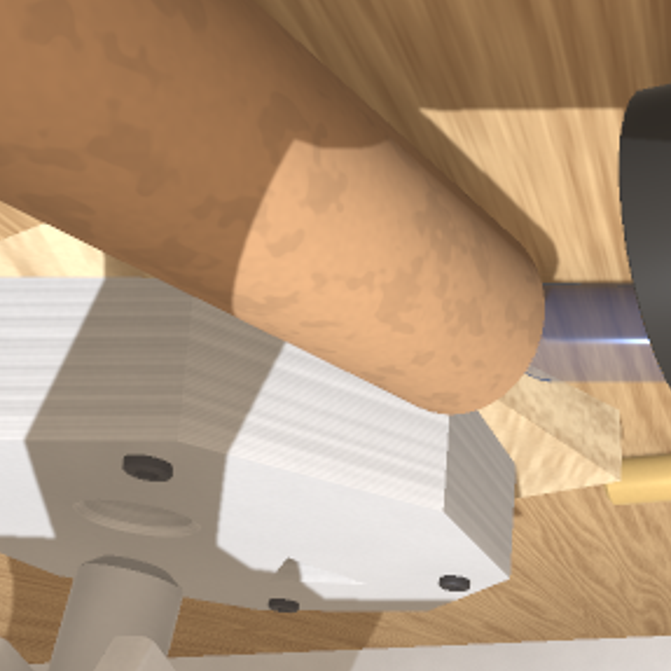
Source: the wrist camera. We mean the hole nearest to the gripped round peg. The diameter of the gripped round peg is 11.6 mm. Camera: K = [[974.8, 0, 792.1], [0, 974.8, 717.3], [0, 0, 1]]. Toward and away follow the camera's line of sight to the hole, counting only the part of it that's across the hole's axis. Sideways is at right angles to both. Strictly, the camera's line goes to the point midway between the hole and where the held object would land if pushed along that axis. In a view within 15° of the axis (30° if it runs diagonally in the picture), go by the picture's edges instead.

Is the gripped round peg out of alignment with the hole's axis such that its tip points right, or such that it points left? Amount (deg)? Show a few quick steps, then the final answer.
Tip at (135, 567)
10 mm back along its center line: (115, 641)
If it were straight, that would be at (127, 643)
The difference has a component of 12.0 px left
At about 9.55 px/mm, that's 12.0 / 9.55 = 1.3 mm
Its tail end leans asin(1.3 / 10) = 7° that way, so its tip points right
Answer: right, 7°
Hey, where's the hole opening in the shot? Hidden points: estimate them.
(138, 519)
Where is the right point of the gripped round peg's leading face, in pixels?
(170, 576)
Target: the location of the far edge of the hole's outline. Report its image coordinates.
(137, 531)
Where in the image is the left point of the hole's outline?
(81, 509)
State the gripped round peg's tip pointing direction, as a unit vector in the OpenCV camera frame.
[0.11, -0.97, 0.22]
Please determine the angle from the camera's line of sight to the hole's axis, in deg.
74°
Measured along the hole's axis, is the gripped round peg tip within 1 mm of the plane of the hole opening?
no
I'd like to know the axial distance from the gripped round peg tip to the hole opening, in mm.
6.8 mm
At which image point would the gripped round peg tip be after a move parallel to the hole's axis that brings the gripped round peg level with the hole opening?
(140, 516)
